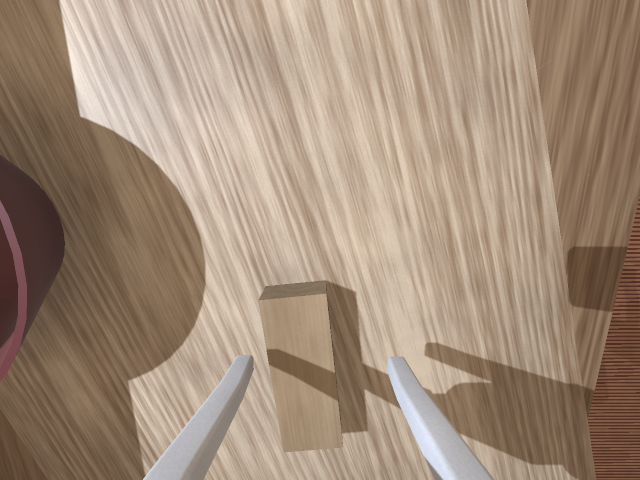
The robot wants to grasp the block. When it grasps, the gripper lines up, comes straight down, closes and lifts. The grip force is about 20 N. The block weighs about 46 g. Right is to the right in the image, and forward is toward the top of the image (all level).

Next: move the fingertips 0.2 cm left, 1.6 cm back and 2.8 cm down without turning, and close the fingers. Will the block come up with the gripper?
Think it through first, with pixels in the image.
Open fingertips: [262, 356] and [372, 357]
Their height above the table: 0.5 cm
Way in: clear.
The fingers overlap it by 1.5 cm from their tips.
Width at the pads: 3.7 cm
Once gripped, the pads press on it head-on.
Weight: about 46 g
Center of mass: [304, 366], 0.4 cm horizontally from the middle of where it's gripped
The pads can hold that.
Answer: Yes
